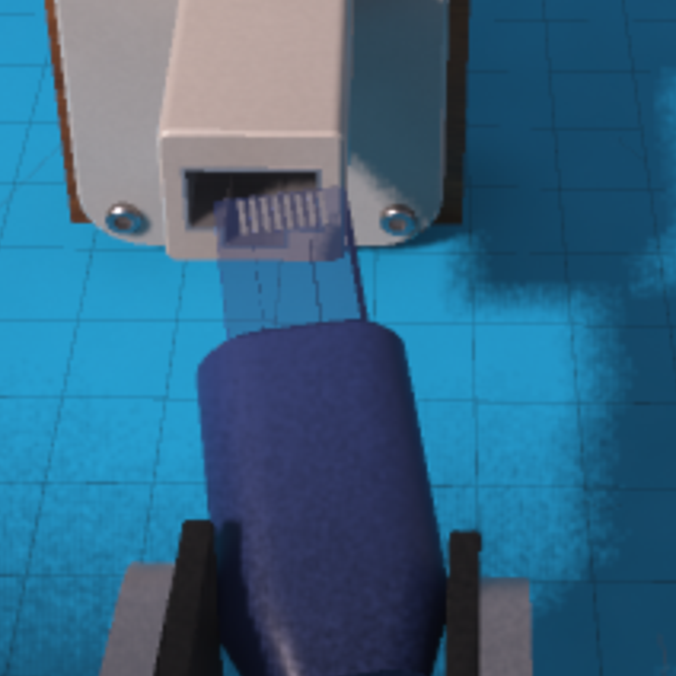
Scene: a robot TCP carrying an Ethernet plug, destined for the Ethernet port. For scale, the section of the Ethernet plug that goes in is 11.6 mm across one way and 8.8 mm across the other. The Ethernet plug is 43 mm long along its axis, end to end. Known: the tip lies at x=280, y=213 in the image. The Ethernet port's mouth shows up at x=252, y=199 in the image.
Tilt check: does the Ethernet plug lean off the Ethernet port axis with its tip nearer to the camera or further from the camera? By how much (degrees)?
10 degrees nearer
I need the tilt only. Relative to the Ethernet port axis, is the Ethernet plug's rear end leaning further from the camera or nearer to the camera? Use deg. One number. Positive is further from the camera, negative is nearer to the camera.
10
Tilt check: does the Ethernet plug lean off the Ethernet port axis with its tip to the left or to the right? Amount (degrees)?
10 degrees left
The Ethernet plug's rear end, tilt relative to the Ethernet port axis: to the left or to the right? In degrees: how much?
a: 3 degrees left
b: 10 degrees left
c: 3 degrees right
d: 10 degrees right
d
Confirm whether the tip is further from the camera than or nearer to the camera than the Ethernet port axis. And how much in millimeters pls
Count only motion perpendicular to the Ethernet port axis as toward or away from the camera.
6.3 mm nearer
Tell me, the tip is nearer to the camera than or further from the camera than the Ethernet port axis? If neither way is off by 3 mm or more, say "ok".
nearer
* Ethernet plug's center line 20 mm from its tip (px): x=308, y=416
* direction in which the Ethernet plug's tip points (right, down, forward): [-0.17, -0.69, 0.70]
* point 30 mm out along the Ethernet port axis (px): x=227, y=460
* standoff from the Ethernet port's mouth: 8.1 mm
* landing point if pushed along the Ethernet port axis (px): x=285, y=152
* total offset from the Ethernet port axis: 6.8 mm
